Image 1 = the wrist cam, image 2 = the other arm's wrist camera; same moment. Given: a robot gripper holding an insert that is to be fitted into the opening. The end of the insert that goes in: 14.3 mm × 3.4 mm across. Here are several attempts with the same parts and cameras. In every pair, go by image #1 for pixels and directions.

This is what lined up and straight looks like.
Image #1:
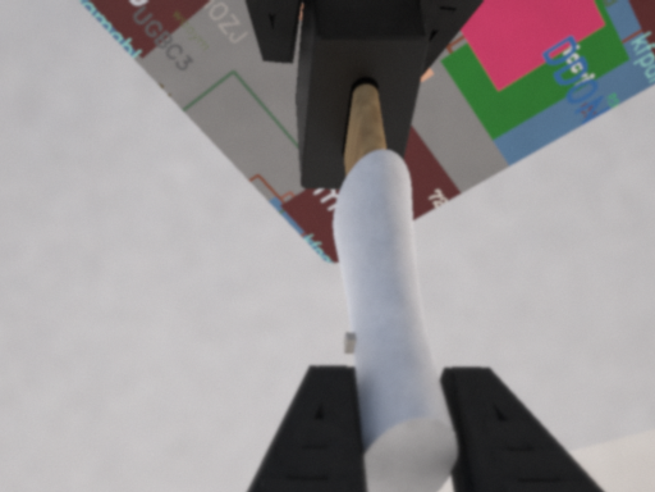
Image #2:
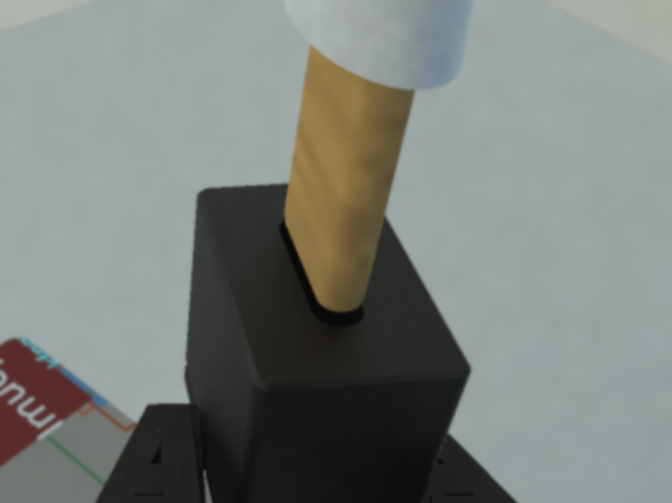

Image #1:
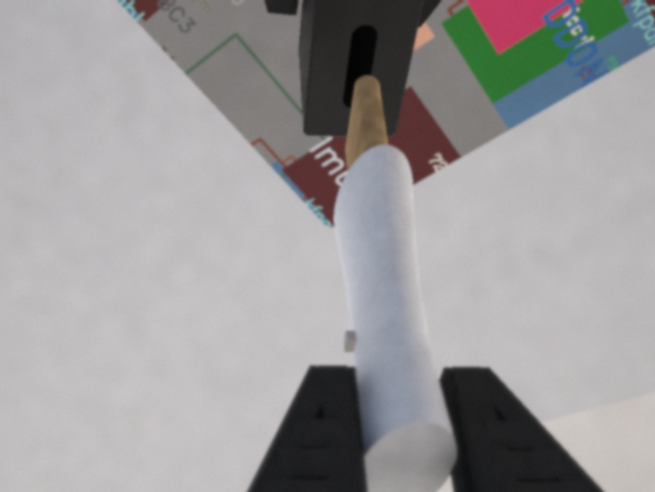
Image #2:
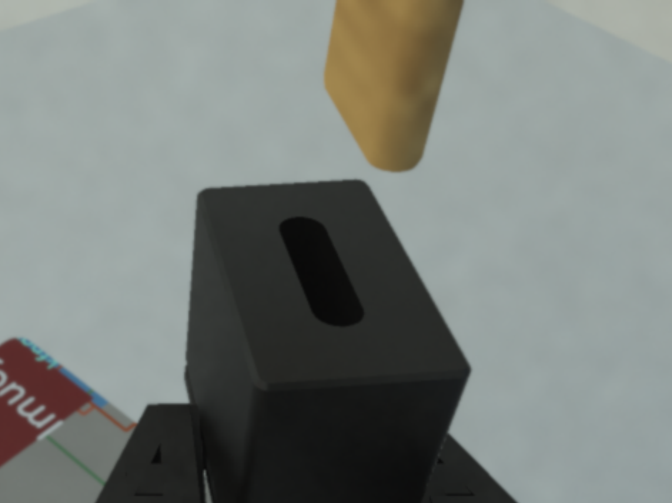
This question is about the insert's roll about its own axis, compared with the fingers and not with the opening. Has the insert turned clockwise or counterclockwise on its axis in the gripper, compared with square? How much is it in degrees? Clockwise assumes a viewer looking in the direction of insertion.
0 degrees

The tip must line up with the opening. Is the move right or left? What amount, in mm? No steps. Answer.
0.6 mm right

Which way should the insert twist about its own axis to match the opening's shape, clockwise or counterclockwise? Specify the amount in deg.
0 degrees

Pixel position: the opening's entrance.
(359, 68)

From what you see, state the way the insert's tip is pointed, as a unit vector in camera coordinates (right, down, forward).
[0.01, -0.84, 0.55]

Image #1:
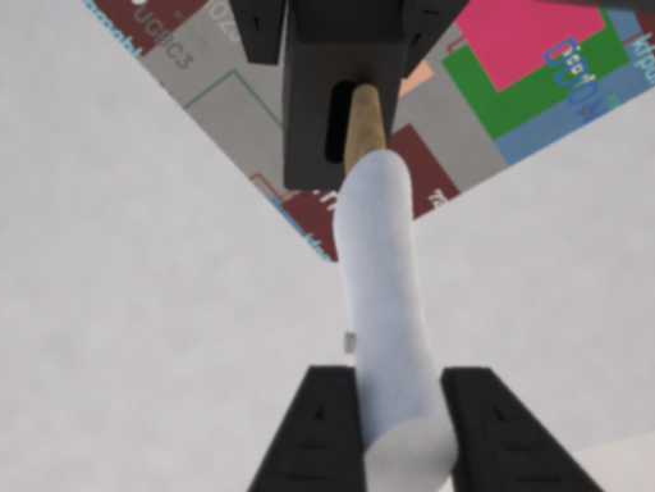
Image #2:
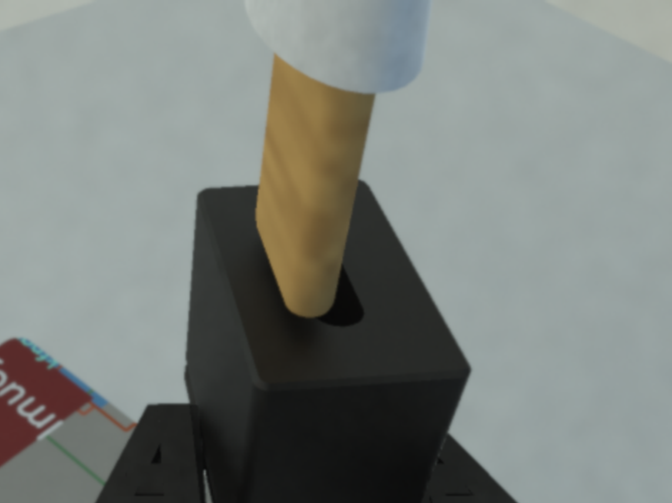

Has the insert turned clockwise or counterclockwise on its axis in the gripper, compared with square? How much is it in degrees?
0 degrees

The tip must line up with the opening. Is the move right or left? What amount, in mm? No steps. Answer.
2.8 mm left

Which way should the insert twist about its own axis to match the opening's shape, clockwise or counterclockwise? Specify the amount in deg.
0 degrees

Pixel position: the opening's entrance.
(340, 124)

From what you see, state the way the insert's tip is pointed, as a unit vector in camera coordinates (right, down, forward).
[0.01, -0.82, 0.58]

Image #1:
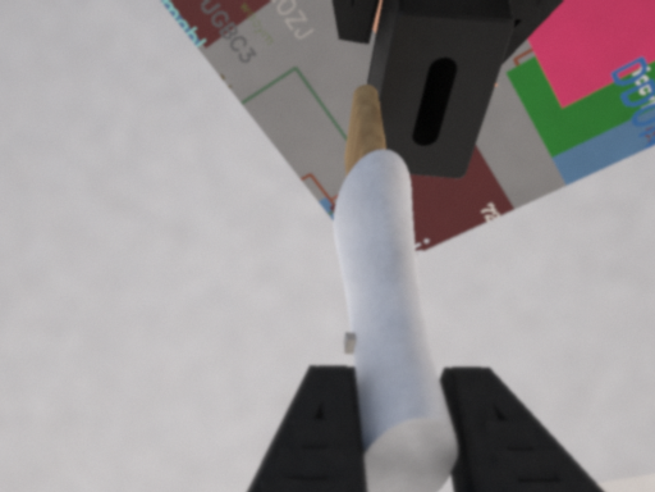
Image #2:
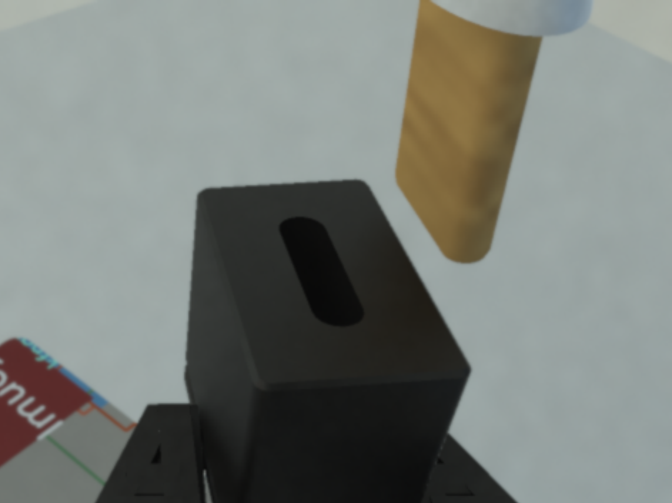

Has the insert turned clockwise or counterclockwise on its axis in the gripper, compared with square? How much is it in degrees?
0 degrees

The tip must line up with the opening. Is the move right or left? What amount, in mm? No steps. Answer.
10.7 mm right

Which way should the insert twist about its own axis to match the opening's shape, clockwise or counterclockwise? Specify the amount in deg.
1 degree clockwise

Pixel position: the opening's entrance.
(433, 104)

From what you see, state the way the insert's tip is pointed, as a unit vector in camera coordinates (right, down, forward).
[0.01, -0.82, 0.58]

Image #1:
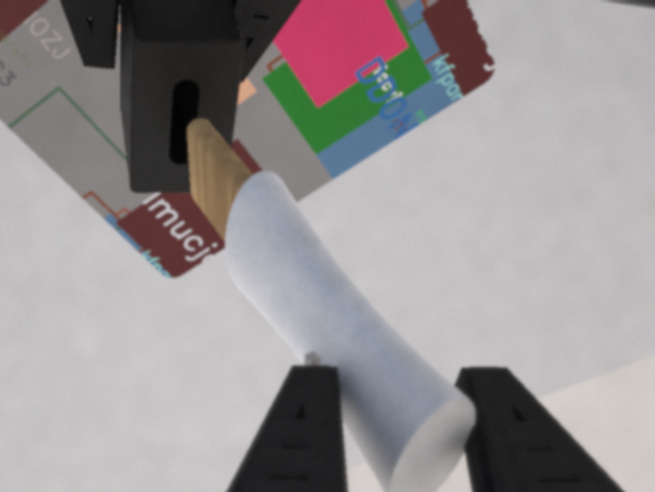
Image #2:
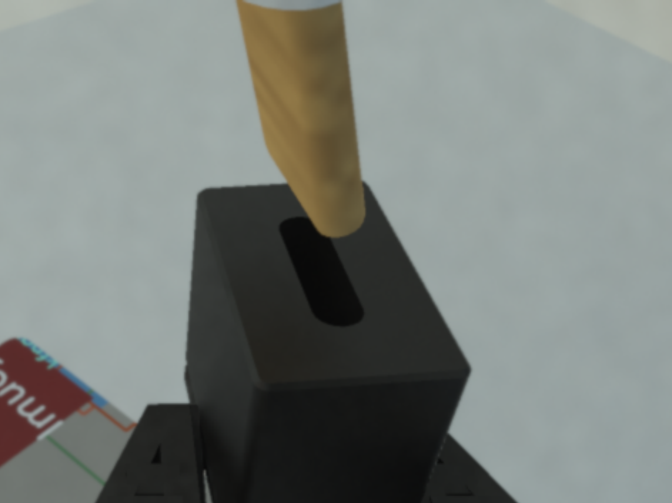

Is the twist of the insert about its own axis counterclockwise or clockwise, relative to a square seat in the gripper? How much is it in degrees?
1 degree counterclockwise

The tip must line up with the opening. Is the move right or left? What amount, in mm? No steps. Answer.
1.2 mm left

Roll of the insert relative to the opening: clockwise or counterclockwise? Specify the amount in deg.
7 degrees counterclockwise

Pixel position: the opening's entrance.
(183, 124)

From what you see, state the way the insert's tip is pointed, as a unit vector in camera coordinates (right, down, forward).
[-0.45, -0.70, 0.55]

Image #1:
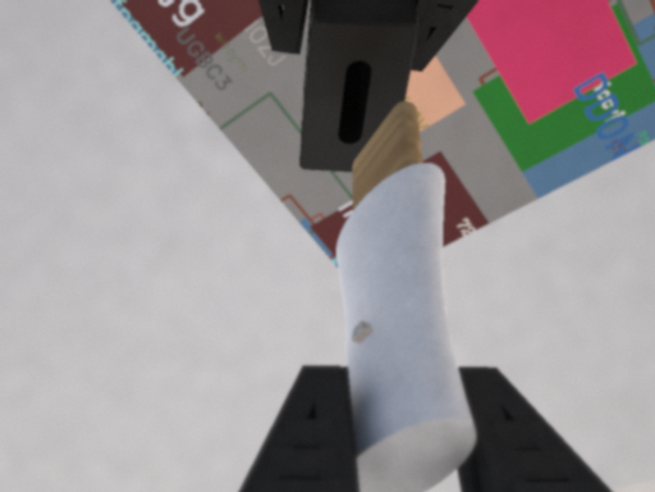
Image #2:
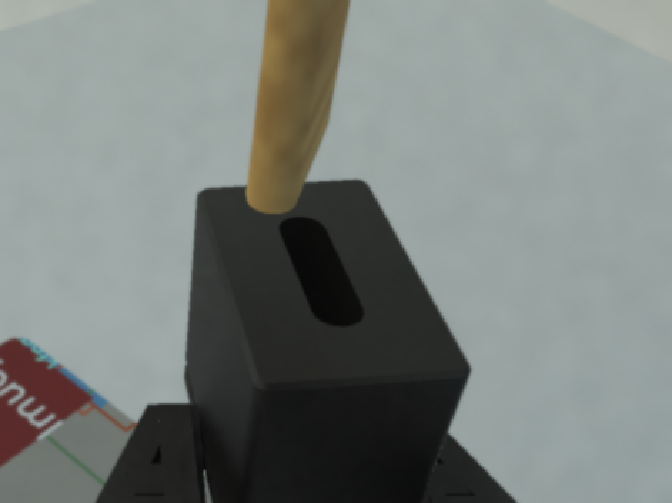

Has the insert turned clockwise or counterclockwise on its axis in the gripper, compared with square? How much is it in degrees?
26 degrees clockwise

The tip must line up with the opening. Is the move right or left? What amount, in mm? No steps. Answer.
4.3 mm left

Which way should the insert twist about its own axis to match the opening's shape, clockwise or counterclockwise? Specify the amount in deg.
26 degrees counterclockwise

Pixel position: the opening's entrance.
(354, 104)

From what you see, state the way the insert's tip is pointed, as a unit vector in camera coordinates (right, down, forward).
[0.08, -0.79, 0.61]
